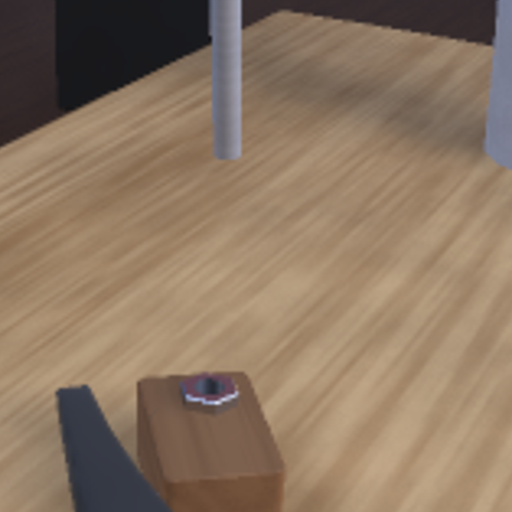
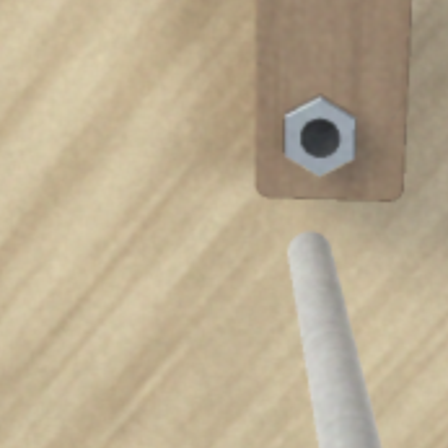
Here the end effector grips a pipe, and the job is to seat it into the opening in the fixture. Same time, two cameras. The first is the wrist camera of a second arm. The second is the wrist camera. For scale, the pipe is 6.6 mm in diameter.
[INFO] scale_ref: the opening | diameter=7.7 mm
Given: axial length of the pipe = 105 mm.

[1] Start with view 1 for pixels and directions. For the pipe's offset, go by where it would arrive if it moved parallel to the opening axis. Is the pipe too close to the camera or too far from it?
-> Too far

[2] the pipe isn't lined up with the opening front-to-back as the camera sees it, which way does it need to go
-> forward, toward the camera

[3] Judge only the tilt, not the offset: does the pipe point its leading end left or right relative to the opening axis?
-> Right

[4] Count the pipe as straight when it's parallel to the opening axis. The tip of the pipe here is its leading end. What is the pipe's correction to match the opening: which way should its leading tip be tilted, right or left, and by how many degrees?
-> Left, 2 degrees
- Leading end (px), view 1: (227, 154)
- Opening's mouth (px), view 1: (209, 386)
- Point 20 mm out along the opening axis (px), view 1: (211, 315)
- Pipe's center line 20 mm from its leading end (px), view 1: (226, 72)
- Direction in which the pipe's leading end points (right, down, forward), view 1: [0.04, 0.88, 0.48]
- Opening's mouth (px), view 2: (320, 138)
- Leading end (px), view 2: (309, 252)
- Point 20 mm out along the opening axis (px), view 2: (323, 166)
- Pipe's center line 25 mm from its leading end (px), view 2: (321, 309)
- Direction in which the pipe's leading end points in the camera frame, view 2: [-0.19, -0.41, 0.89]
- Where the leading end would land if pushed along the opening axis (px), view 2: (303, 150)
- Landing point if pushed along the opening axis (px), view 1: (219, 380)

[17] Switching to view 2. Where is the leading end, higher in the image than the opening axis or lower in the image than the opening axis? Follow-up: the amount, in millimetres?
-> 2.3 mm lower

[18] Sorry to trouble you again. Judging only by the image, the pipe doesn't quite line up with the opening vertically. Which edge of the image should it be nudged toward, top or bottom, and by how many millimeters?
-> Top, 2.3 mm
